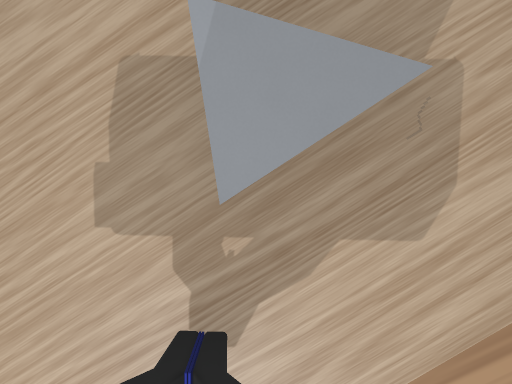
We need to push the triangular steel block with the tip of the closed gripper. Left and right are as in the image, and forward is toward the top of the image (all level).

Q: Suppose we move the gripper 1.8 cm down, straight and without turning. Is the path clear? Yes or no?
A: No

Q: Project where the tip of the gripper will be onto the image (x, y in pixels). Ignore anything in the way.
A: [209, 331]
